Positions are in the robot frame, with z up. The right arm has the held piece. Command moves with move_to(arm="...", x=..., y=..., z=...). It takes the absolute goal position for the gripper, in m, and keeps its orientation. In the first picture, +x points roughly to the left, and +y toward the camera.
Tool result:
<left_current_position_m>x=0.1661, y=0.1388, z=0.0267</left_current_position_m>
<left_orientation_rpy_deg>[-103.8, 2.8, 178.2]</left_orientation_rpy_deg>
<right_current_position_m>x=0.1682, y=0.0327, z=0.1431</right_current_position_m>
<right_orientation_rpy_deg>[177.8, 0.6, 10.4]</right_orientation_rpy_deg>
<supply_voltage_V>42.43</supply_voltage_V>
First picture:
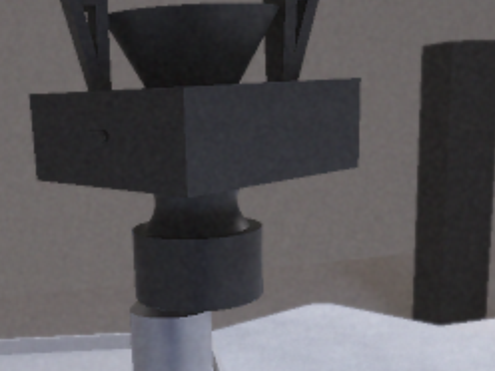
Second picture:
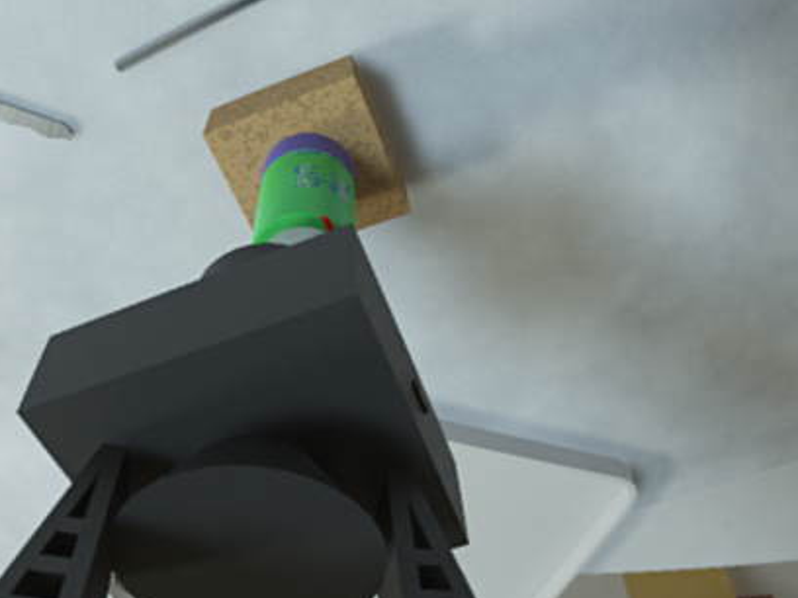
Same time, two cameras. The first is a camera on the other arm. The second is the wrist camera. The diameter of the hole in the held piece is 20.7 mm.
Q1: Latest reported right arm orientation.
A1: [177.8, 0.6, 10.4]
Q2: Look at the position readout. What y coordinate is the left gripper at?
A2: 0.1388
